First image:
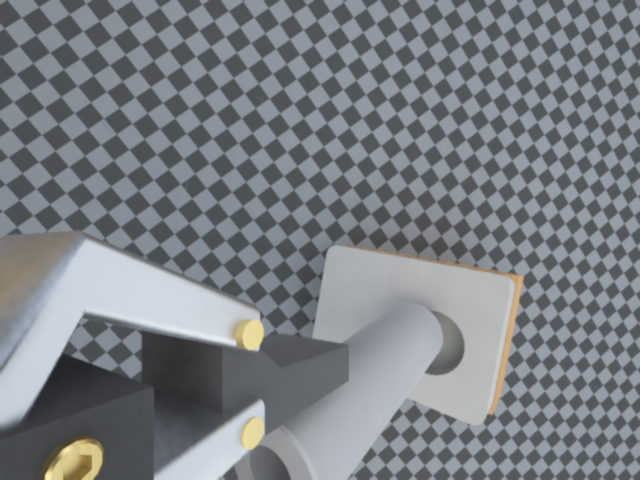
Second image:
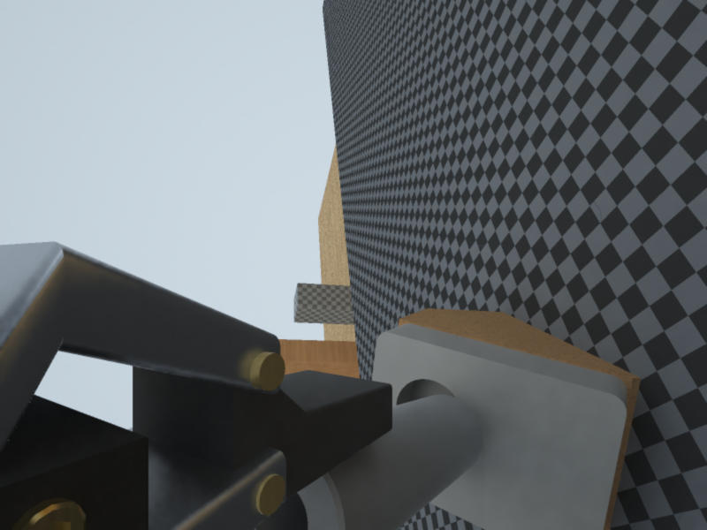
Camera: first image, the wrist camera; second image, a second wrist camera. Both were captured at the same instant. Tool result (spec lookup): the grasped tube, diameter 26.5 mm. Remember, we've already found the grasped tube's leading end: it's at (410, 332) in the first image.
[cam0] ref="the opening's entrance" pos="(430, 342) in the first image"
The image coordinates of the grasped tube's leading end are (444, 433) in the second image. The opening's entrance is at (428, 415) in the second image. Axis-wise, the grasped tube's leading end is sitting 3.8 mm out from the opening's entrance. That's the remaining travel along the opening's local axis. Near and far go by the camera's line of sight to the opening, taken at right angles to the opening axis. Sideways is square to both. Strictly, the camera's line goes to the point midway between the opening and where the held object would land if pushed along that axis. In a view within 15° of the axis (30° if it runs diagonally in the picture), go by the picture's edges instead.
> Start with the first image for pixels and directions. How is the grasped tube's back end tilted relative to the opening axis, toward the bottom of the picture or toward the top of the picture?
down
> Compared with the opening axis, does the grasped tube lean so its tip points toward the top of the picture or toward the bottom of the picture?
up
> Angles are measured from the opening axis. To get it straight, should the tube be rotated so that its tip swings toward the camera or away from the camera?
Away from the camera
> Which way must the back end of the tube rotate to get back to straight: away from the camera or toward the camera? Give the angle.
Toward the camera, 8°
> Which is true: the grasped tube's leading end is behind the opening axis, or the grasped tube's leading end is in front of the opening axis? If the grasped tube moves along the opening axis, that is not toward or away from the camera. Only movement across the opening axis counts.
behind
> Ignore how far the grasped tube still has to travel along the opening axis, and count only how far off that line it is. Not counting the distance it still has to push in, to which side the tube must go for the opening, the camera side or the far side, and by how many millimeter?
To the camera side, 4 mm.
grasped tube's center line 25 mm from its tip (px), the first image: (386, 356)
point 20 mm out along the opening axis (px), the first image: (415, 351)
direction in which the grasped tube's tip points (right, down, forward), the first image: [0.56, -0.16, 0.81]
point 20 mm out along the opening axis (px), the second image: (404, 437)
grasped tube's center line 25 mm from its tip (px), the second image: (416, 448)
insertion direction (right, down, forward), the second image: [0.53, -0.06, 0.84]
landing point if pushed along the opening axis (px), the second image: (448, 429)
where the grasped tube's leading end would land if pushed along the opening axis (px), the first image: (413, 330)
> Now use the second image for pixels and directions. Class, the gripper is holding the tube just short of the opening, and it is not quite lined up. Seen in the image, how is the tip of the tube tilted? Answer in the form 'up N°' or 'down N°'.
down 7°
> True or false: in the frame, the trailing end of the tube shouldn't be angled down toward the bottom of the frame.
False
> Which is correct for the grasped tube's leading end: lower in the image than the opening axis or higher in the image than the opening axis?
lower
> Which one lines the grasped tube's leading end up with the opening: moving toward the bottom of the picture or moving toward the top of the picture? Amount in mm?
8 mm up
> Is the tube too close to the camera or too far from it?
Too close
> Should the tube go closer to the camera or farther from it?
Farther
